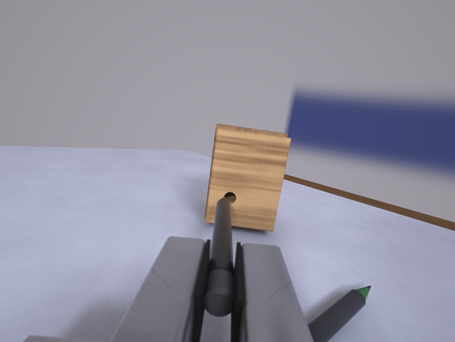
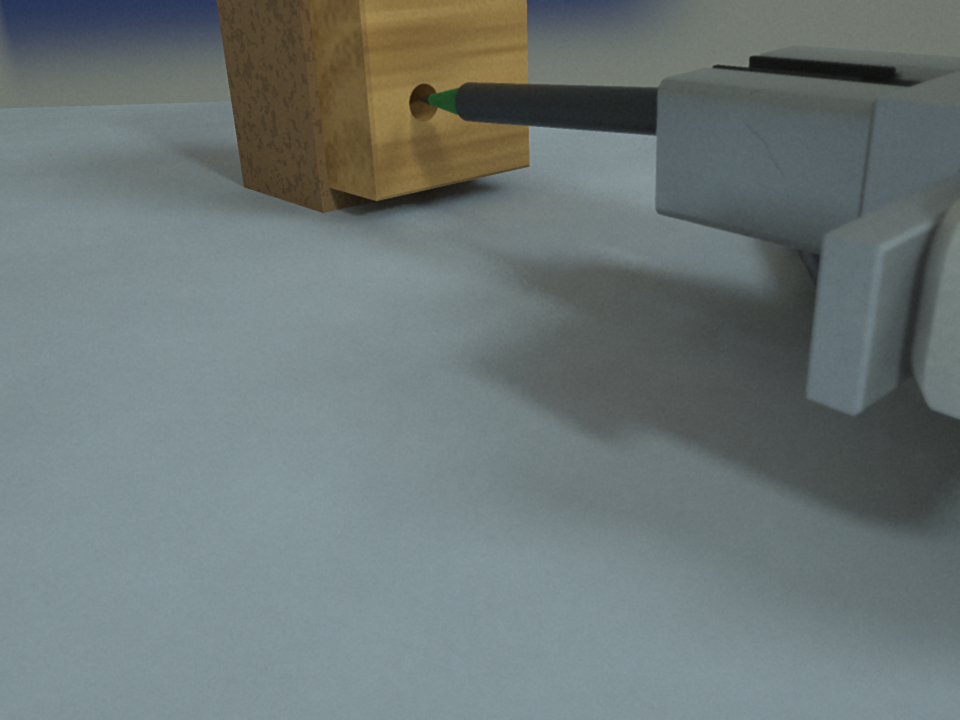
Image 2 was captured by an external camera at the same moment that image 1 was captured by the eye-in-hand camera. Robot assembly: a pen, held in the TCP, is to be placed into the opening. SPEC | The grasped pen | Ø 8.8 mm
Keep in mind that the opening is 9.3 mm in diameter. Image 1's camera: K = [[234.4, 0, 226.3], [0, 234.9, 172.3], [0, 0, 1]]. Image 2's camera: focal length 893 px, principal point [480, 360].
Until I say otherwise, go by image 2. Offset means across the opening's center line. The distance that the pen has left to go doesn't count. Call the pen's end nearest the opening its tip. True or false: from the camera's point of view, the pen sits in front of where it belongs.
True
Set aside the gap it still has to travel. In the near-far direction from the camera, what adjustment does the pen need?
Move it farther from the camera.
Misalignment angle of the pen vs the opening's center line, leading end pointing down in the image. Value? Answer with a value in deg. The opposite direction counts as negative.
+3
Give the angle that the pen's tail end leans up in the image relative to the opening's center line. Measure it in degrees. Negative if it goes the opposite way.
+3
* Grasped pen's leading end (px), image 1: [223, 197]
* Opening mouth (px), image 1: [230, 198]
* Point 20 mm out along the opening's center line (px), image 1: [229, 207]
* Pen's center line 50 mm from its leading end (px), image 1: [222, 222]
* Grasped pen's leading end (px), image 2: [420, 99]
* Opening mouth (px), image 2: [424, 102]
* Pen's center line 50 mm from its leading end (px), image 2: [568, 107]
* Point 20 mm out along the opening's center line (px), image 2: [474, 109]
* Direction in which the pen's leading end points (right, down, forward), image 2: [-0.65, -0.24, 0.72]
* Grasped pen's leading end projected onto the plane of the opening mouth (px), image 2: [408, 97]
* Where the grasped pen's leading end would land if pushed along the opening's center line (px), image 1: [224, 194]
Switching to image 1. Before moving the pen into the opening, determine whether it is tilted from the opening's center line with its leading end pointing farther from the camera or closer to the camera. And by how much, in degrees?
Farther, 2 degrees
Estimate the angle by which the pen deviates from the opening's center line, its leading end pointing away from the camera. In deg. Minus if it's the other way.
+2
